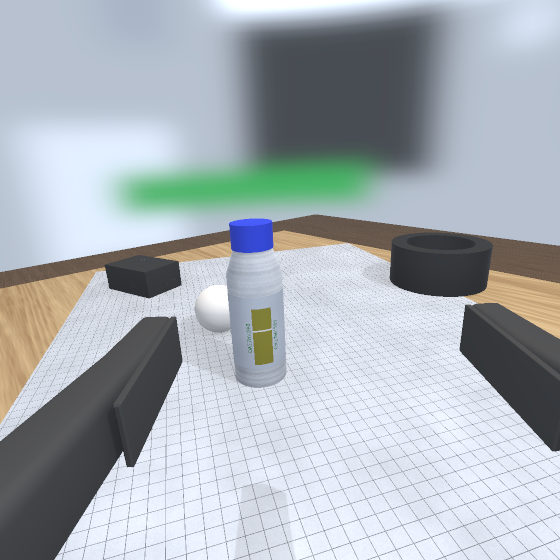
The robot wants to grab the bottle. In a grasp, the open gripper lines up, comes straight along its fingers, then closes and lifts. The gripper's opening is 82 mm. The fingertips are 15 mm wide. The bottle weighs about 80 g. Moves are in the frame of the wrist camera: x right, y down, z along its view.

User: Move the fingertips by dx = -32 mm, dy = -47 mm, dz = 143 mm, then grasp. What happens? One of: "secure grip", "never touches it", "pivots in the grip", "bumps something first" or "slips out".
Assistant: secure grip
